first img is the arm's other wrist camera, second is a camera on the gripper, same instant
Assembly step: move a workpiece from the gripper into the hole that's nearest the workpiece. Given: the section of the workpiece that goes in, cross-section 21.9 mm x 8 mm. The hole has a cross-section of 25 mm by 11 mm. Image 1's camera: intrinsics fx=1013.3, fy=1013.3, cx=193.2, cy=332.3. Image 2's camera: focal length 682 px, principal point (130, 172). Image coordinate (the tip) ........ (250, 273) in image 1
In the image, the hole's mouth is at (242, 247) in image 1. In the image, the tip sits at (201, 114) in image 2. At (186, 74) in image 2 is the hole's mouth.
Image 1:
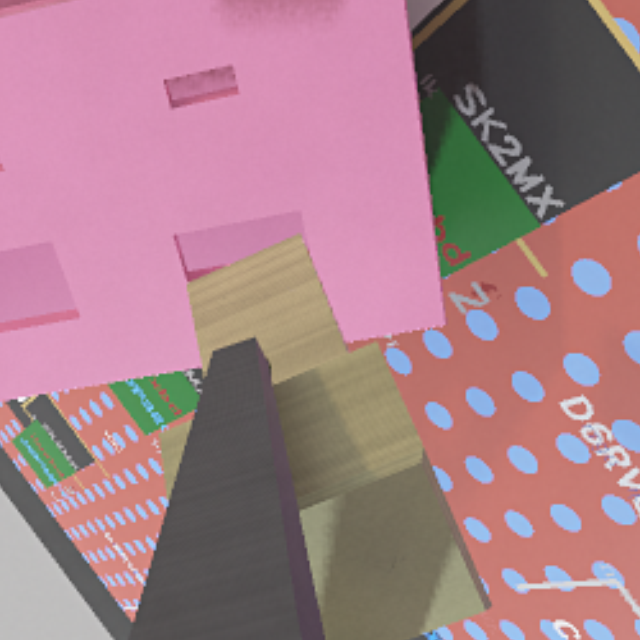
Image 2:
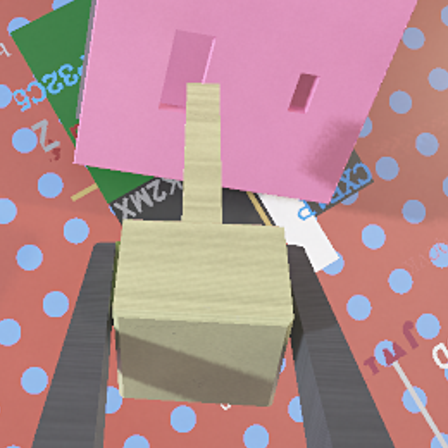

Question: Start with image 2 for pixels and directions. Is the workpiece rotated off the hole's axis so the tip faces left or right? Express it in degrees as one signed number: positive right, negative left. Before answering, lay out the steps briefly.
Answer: Tip at (201, 114)
50 mm back along its center line: (199, 268)
If it were straight, that would be at (211, 245)
The difference has a component of 13.4 px left
At about 4.92 px/mm, that's 13.4 / 4.92 = 2.7 mm
Its tail end leans asin(2.7 / 50) = 3° that way, so its tip points right
=> +3

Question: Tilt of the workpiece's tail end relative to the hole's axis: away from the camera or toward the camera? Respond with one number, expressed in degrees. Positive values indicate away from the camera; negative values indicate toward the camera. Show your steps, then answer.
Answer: If it were straight, the workpiece would be seen about 32° from end-on
It's seen about 40° from end-on
Its tail end leans 40 - 32 = 8° away from the camera, so its tip points toward the camera
=> +8

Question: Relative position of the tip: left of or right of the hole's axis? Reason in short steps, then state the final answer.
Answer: Tip at (201, 114), hole at (186, 74)
Gap along the axis ≈ 16.5 mm
Pushed straight in, it lands at (198, 84)
Its miss has a component of 12.1 px right
Scale that way ≈ 3.61 px/mm
Offset = 12.1 / 3.61 = 3.4 mm
=> right

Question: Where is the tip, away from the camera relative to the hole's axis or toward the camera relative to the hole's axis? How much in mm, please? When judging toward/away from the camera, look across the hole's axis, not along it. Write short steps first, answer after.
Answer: Image 2: tip at (201, 114), hole at (186, 74)
Image 1: tip at (250, 273), hole at (242, 247)
Let g be the gap along the axis, d the offset away from image 2's camera, and s the offset to the right in image 2
s ≈ 3.3 mm
In image 2 it looks 10.7 mm out along the axis: 0.47 g + 0.88 d - 0.02 s = 10.7
In image 1 it looks 4.6 mm out along the axis: 0.52 g - 0.4 d - 0.75 s = 4.6
Solving: g = 16.3 mm, d = 3.5 mm
=> away, 3.5 mm

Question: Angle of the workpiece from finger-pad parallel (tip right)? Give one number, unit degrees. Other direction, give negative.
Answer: +2

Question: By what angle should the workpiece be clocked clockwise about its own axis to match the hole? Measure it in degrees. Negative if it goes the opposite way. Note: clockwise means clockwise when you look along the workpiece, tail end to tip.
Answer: +10

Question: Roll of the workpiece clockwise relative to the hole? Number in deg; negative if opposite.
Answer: -10
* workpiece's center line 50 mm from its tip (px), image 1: (306, 460)
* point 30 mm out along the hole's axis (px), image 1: (242, 338)
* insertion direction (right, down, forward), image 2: [0.04, -0.59, 0.81]
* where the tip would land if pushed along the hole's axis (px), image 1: (249, 226)

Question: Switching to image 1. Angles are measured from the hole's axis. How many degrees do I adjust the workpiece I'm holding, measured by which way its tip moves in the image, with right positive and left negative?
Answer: 9°

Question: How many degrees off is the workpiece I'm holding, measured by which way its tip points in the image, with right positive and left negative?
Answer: -9°

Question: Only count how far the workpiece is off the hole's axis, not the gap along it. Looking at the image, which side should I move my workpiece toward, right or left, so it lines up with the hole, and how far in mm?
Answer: Left, 1.5 mm

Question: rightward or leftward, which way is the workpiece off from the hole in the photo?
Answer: rightward
